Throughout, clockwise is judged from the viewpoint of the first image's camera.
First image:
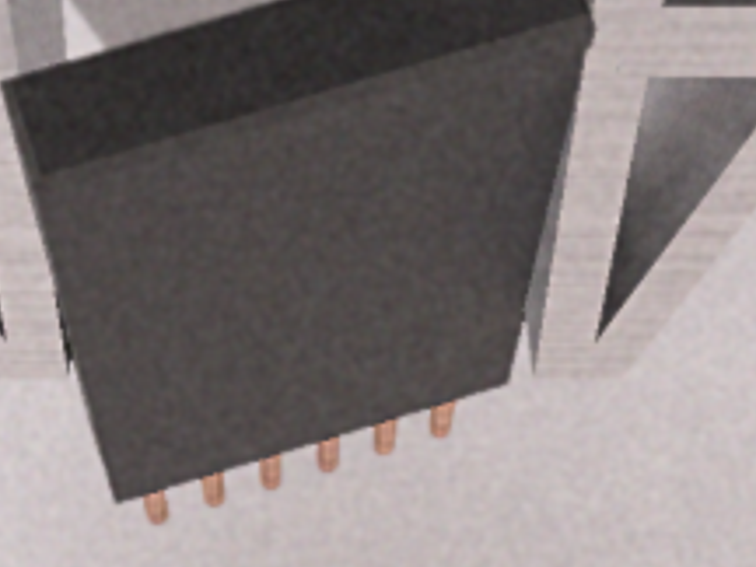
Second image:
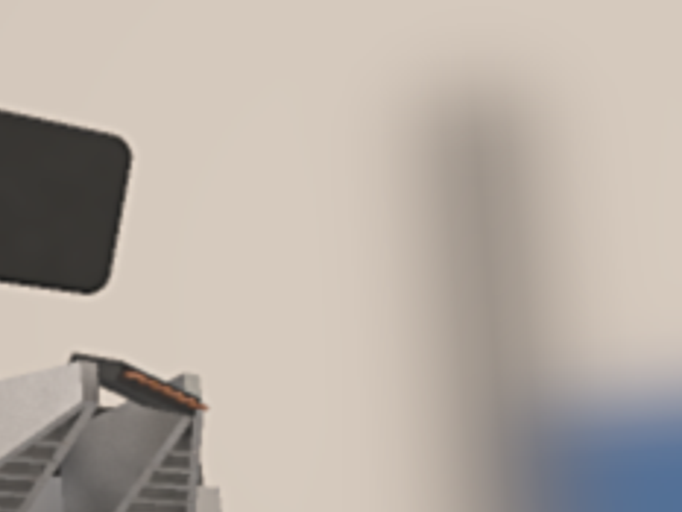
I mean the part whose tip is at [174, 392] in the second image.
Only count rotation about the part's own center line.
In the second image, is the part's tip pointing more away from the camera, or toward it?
toward

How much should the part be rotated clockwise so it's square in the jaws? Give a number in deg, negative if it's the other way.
+18
